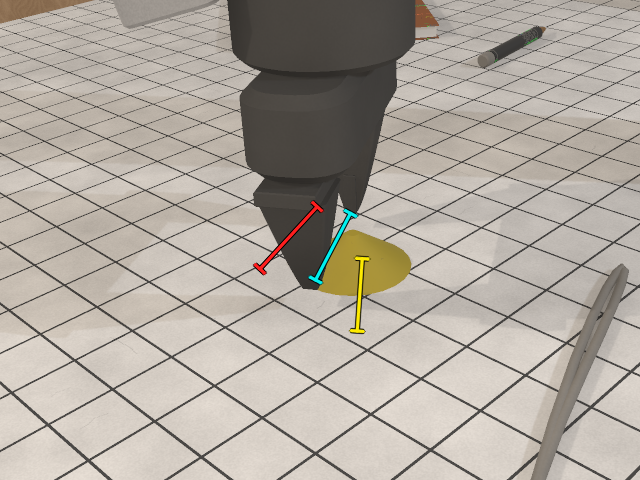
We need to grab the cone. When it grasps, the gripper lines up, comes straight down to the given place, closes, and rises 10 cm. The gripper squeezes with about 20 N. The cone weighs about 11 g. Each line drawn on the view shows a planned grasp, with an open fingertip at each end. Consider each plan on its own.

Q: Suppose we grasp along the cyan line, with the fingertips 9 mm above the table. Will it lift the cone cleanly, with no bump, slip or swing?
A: No

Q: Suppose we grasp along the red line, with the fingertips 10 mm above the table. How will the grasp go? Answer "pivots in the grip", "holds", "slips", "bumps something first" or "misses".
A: misses
